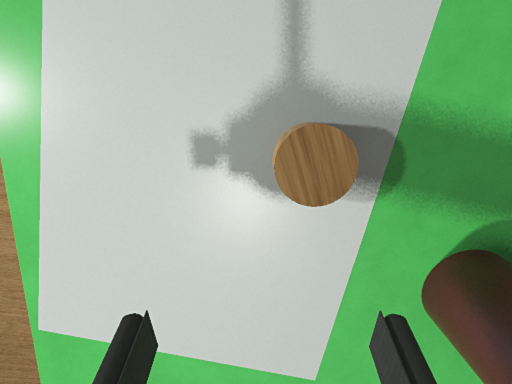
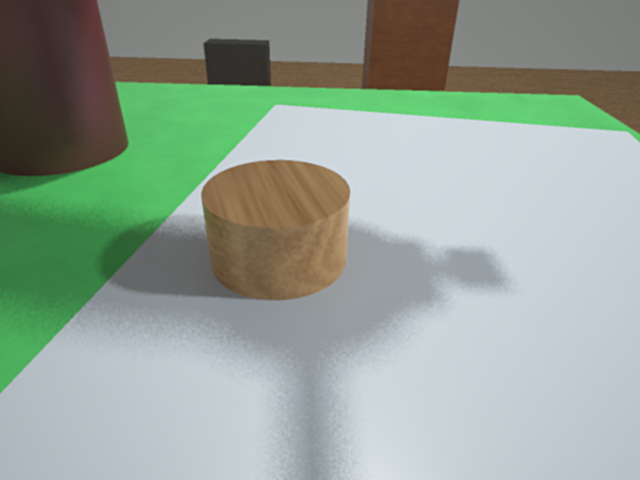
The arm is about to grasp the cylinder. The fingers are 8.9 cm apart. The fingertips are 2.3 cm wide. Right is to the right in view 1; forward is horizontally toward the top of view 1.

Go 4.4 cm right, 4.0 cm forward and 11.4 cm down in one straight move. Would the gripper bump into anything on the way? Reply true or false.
false
